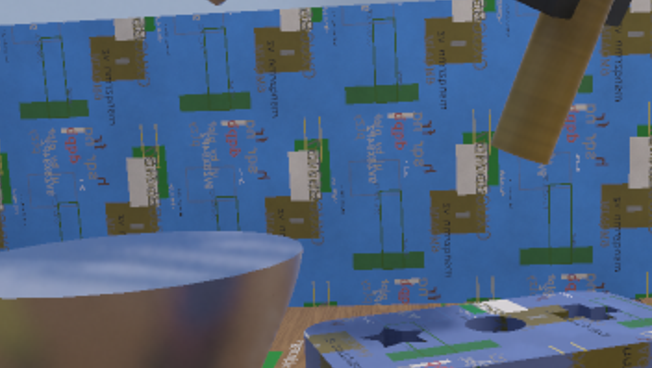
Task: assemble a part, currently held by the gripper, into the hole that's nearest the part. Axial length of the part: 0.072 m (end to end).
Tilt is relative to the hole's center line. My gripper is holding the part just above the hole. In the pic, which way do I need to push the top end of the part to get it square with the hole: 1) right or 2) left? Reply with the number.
2
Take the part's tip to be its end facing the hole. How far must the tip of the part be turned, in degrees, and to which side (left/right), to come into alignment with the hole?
21.8 degrees, right
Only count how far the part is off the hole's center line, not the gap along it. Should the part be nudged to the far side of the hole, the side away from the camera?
Yes
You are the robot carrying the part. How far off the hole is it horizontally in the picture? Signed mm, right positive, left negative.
+6 mm
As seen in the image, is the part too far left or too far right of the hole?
Too far right
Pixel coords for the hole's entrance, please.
[495, 324]
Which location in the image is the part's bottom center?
[518, 154]
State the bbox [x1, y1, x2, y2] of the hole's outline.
[464, 316, 525, 332]
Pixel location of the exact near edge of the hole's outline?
[494, 332]
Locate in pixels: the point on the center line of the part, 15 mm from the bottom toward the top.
[543, 90]
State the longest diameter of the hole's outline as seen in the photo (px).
61
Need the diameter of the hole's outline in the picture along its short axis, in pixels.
16
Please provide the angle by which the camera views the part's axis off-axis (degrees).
85.1
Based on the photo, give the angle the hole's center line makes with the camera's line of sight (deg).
74.6
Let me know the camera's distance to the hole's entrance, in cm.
18.8 cm
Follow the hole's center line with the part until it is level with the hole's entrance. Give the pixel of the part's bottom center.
[521, 328]
